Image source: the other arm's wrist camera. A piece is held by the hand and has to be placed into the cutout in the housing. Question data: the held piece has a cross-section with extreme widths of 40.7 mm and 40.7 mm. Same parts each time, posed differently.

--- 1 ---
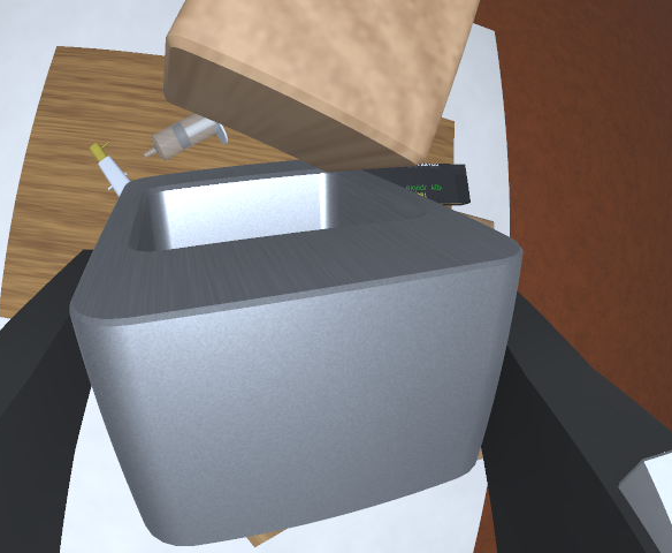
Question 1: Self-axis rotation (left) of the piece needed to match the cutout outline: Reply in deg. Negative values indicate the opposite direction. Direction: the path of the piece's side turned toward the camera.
-1

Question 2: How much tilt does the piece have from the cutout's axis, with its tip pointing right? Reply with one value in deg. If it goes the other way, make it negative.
-26

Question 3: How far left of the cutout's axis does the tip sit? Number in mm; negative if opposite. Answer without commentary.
-2
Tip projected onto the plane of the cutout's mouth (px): (274, 195)

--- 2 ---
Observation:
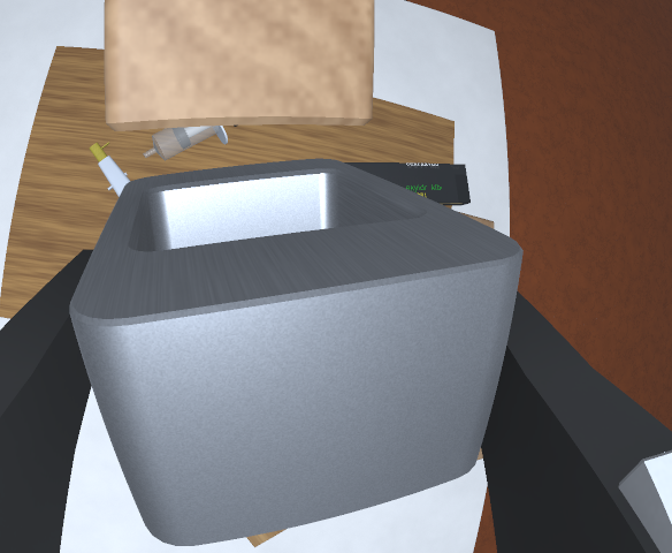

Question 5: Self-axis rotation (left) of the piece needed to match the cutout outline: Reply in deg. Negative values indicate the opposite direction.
8

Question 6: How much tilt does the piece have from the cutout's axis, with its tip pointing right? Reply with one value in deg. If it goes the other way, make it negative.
-4

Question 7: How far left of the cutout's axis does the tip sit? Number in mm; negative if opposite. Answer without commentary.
6
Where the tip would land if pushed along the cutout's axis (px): (225, 194)

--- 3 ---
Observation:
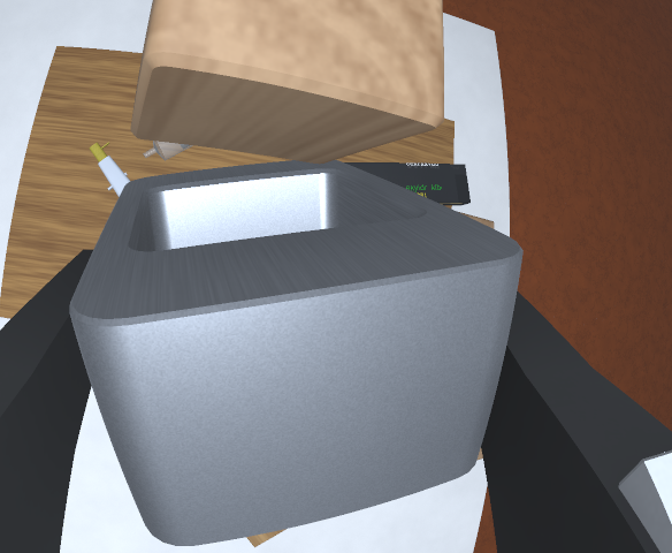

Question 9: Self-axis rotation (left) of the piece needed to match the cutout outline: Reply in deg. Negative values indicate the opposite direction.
7

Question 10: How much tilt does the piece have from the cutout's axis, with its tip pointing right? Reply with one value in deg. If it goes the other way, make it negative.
-9

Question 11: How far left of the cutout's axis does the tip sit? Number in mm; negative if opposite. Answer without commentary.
-1
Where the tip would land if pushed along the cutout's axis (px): (268, 205)

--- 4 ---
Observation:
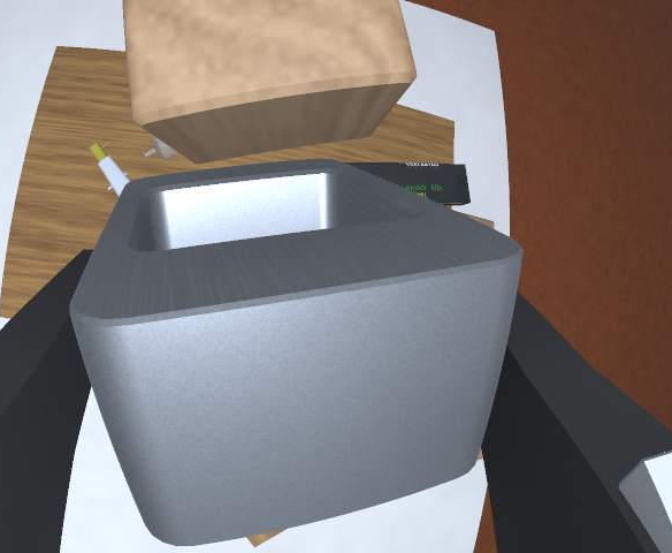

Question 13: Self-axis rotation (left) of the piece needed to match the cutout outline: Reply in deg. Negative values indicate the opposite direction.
-13

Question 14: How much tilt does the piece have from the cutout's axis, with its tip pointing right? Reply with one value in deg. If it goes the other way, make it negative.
5

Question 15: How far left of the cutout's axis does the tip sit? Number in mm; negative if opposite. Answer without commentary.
-4
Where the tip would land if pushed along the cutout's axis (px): (283, 193)

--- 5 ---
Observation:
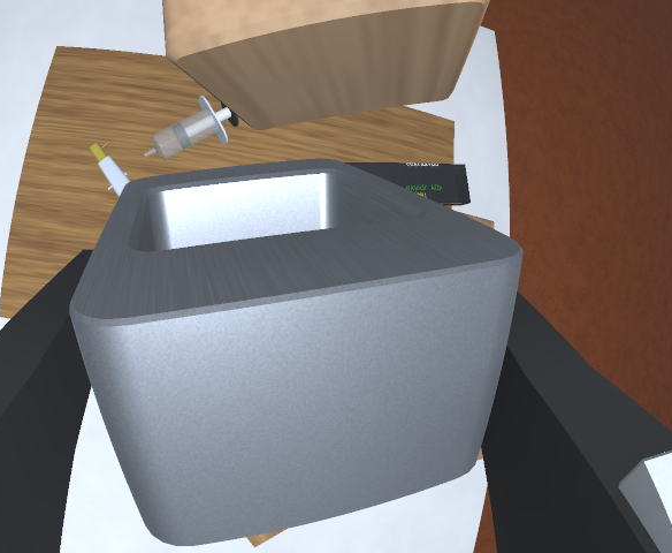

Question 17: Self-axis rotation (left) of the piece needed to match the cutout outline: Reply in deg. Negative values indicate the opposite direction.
-25

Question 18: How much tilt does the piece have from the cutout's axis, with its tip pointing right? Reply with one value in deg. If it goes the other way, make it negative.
6

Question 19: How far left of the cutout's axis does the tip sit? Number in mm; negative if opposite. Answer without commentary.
-14
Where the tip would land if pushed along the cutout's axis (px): (345, 203)

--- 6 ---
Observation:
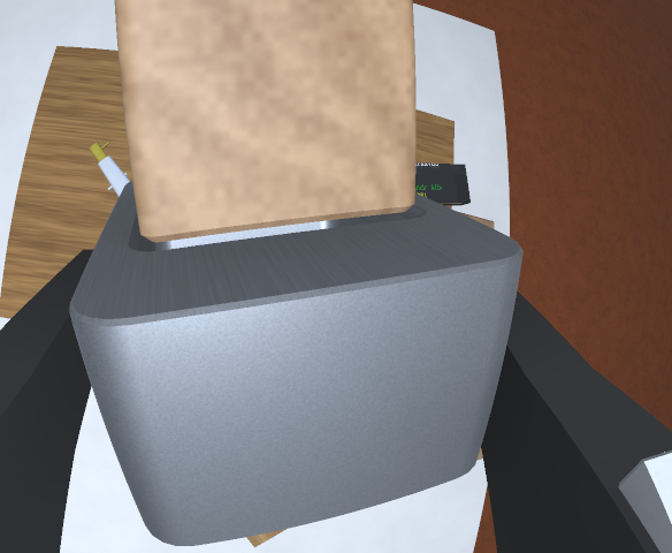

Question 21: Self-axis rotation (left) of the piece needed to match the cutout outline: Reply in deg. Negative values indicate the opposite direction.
0

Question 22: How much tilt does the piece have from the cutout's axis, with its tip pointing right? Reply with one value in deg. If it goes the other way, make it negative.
0

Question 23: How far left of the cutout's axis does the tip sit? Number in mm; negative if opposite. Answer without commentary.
0
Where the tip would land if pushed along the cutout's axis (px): (261, 196)
